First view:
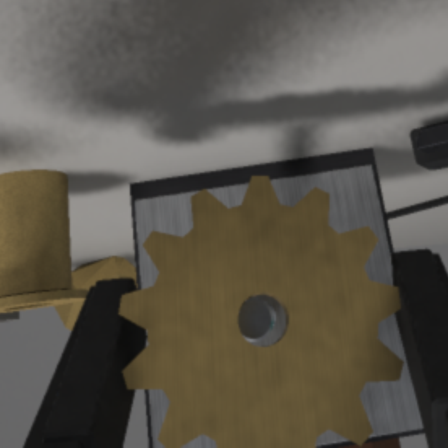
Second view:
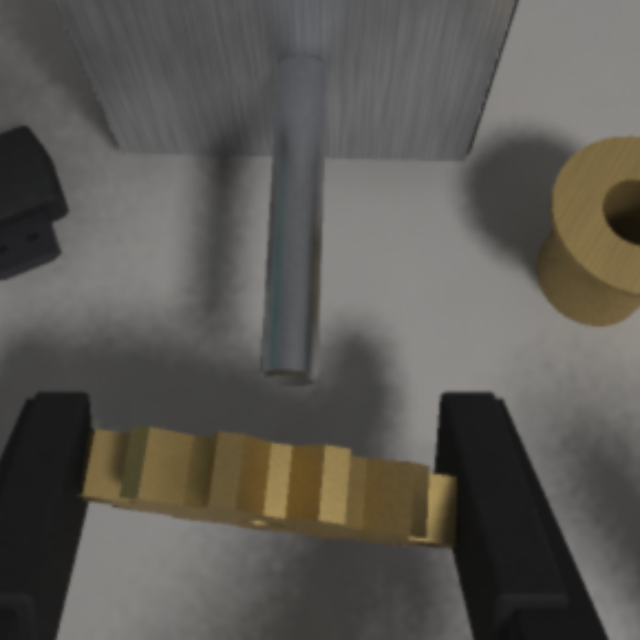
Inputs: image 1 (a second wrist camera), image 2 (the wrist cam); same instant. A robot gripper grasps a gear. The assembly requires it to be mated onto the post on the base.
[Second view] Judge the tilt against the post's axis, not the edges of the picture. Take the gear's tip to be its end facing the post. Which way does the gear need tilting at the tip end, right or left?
Left
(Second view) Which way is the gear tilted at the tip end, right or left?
Right
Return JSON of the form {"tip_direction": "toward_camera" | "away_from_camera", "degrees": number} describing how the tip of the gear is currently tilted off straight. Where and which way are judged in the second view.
{"tip_direction": "toward_camera", "degrees": 1.6}
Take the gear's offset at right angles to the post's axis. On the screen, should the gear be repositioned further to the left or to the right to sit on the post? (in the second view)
It should be repositioned further to the right.
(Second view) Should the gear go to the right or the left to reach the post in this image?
The right
